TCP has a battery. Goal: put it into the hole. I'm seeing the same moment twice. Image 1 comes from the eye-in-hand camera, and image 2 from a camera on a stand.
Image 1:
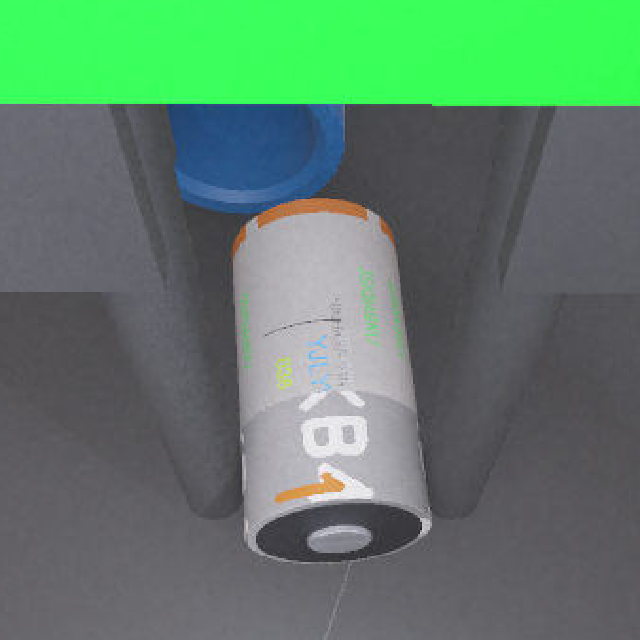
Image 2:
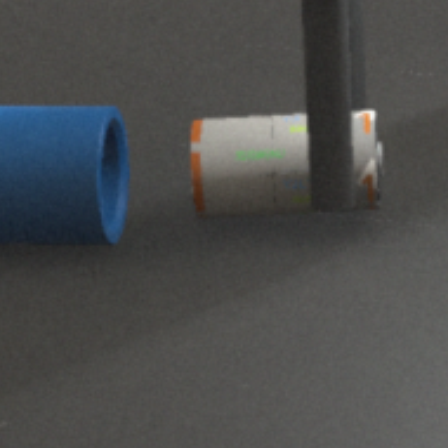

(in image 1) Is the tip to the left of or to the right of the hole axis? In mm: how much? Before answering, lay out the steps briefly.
Tip at (313, 252), hole at (235, 144)
Gap along the axis ≈ 24.0 mm
Pushed straight in, it lands at (314, 157)
Its miss has a component of 79.3 px to the right
Scale that way ≈ 4.77 px/mm
Offset = 79.3 / 4.77 = 16.6 mm
Final answer: 16.6 mm right

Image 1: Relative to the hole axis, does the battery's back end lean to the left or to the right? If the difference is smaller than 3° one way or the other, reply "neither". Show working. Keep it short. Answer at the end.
Tip at (313, 252)
50 mm back along its center line: (334, 478)
If it were straight, that would be at (311, 482)
The difference has a component of 22.0 px to the right
At about 5.48 px/mm, that's 22.0 / 5.48 = 4.0 mm
Its back end leans asin(4.0 / 50) = 5° that way, so its tip points to the left
Final answer: Right

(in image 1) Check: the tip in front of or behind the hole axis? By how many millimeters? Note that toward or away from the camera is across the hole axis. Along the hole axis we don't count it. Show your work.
Image 1: tip at (313, 252), hole at (235, 144)
Image 2: tip at (196, 169), hole at (114, 175)
Let g be the gap along the axis, d the offset away from image 1's camera, and s the offset to the right in image 1
s ≈ 16.6 mm
In image 1 it looks 18.9 mm out along the axis: 0.75 g + 0.66 d - 0.04 s = 18.9
In image 2 it looks -2.0 mm across the axis (down is positive): 0.97 d - 0.25 s = -2.0
Solving: g = 24.1 mm, d = 2.2 mm
Final answer: 2.2 mm behind

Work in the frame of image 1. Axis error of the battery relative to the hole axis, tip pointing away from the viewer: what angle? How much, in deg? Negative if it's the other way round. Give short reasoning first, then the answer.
Tip at (313, 252)
50 mm back along its center line: (334, 478)
If it were straight, that would be at (311, 482)
The difference has a component of 3.3 px toward the viewer
At about 2.06 px/mm, that's 3.3 / 2.06 = 1.6 mm
Its back end leans asin(1.6 / 50) = 2° that way, so its tip points away from the viewer
Final answer: 2
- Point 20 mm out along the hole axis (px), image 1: (231, 224)
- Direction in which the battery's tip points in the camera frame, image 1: [-0.09, -0.92, 0.39]
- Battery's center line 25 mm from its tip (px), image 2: (270, 165)
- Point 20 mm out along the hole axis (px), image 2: (174, 175)
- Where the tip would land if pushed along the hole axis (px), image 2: (125, 169)

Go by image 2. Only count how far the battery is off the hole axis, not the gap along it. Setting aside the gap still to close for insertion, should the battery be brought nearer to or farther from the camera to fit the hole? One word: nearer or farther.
nearer

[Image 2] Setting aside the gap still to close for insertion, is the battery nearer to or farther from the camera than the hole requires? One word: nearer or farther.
farther

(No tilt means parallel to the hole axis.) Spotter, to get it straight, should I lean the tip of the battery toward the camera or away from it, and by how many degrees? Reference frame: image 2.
Away from the camera, 4°
